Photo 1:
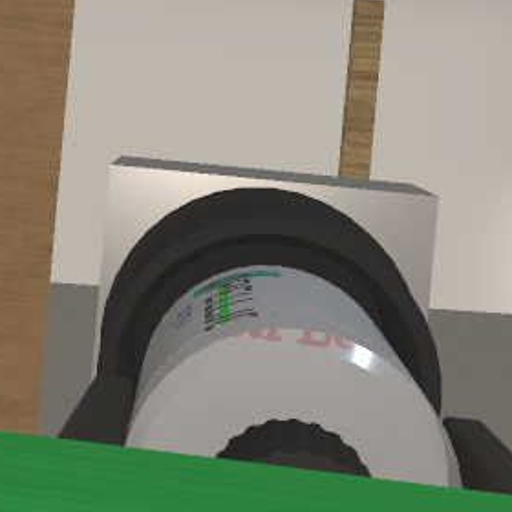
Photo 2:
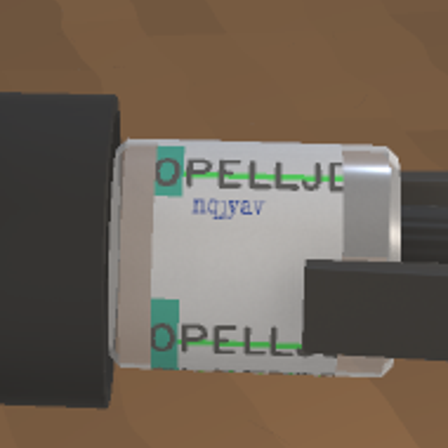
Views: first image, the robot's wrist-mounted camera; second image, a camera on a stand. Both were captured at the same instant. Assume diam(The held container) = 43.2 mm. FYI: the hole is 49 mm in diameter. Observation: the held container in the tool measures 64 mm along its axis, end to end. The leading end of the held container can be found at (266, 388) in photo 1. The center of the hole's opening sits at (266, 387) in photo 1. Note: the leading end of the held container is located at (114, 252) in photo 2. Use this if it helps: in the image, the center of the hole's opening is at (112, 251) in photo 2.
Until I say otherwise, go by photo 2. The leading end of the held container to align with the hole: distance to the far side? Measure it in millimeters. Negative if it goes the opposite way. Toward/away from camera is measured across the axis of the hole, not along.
0

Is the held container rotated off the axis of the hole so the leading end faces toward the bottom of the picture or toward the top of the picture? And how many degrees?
0 deg
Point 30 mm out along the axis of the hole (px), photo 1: (277, 443)
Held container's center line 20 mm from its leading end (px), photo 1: (273, 424)
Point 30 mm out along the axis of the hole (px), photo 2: (273, 256)
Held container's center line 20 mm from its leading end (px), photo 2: (220, 256)
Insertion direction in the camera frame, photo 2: [-0.99, -0.03, 0.11]
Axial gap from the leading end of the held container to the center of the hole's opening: 0 mm
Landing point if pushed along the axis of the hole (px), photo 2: (112, 252)
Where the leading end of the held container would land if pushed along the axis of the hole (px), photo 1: (266, 388)

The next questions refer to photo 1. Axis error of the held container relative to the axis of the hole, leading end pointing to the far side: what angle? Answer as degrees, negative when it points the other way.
0

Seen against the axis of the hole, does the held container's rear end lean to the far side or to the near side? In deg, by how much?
0 deg
